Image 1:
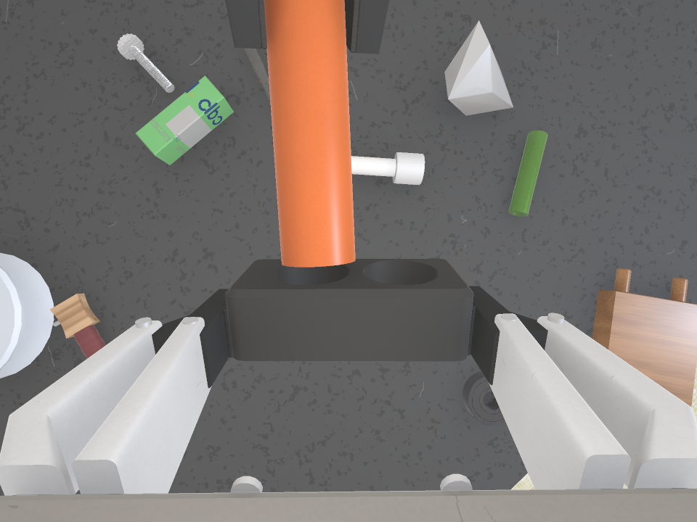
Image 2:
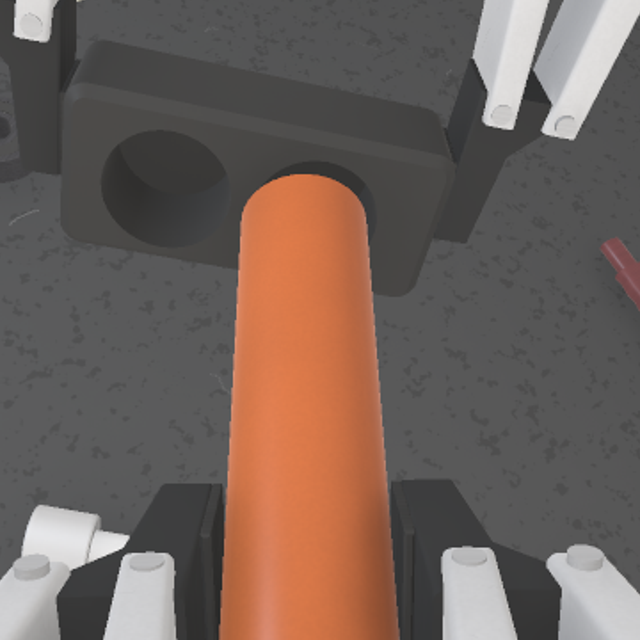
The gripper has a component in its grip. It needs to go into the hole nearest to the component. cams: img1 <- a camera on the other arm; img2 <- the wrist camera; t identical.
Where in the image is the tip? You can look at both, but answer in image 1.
(318,261)
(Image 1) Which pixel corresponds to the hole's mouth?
(312,271)
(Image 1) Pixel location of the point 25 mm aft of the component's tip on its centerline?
(315,196)
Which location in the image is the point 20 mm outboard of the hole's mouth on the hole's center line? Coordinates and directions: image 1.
(310,221)
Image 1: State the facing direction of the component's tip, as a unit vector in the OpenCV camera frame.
[0.04, 0.99, 0.13]
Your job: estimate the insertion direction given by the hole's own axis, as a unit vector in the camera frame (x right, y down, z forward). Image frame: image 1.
[0.01, 0.95, 0.30]
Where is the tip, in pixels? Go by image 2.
(303,225)
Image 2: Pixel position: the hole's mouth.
(314,219)
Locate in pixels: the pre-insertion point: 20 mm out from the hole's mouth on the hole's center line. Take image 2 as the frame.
(315,267)
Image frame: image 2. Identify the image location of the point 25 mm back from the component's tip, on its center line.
(304,304)
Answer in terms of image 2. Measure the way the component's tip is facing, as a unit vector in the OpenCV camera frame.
[-0.01, -0.80, 0.60]
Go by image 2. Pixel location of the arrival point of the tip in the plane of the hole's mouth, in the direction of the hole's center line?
(303,215)
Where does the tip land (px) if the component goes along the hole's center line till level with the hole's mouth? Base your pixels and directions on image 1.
(319,271)
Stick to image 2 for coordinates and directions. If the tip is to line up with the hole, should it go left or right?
Right
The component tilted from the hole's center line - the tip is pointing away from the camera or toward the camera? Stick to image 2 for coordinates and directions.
Toward
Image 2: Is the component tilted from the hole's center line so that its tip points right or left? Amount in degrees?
0 deg
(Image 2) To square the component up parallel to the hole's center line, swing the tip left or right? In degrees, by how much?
0 deg
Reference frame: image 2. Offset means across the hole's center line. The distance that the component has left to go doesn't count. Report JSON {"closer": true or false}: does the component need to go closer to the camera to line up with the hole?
{"closer": false}
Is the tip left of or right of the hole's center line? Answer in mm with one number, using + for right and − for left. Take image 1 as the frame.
2.5
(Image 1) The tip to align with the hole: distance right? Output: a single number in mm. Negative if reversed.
-2.5
